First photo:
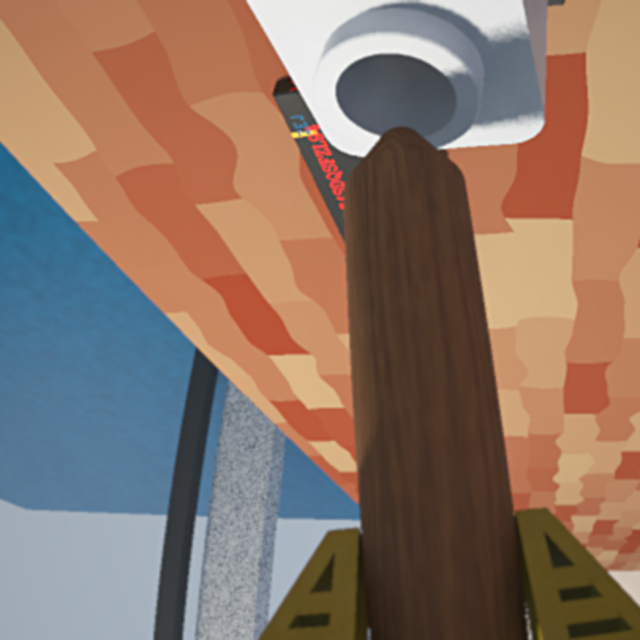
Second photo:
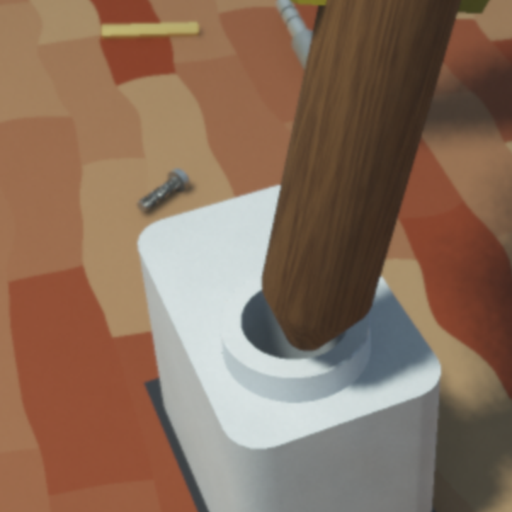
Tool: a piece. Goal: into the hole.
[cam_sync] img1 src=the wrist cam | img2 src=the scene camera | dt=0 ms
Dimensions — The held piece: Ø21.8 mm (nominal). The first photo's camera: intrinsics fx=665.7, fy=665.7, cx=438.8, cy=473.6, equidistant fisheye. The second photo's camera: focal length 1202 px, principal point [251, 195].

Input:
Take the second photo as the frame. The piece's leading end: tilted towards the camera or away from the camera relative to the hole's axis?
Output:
Towards
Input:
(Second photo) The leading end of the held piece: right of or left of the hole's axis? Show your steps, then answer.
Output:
Leading end at [305, 337], hole at [294, 318]
Gap along the axis ≈ 3.0 mm
Pushed straight in, it lands at [305, 347]
Its miss has a component of 9.1 px right
Scale that way ≈ 4.97 px/mm
Offset = 9.1 / 4.97 = 1.8 mm
Final answer: Right
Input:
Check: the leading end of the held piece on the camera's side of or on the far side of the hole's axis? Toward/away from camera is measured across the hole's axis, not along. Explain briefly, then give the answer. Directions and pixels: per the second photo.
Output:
The second photo: leading end at [305, 337], hole at [294, 318]
The first photo: leading end at [399, 140], hole at [395, 98]
Let g be the gap along the axis, d the offset away from the second photo's camera, and s the offset to the right in the second photo
s ≈ 1.8 mm
In the second photo it looks -3.8 mm out along the axis: 0.69 g + 0.72 d = -3.8
In the first photo it looks 7.8 mm out along the axis: 0.69 g - 0.72 d - 0.07 s = 7.8
Solving: g = 3.0 mm, d = -8.1 mm
Final answer: Camera's side
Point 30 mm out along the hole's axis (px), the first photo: [366, 225]
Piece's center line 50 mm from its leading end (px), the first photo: [423, 376]
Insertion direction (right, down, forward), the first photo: [0.11, -0.96, 0.26]
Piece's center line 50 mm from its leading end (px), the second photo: [356, 131]
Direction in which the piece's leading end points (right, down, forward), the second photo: [-0.15, 0.78, 0.61]
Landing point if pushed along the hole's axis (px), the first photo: [402, 129]
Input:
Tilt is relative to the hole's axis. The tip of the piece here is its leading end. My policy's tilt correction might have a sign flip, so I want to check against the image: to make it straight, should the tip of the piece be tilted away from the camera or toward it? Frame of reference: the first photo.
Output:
The tip should be tilted toward the camera.
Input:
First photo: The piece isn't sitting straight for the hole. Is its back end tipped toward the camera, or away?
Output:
Toward
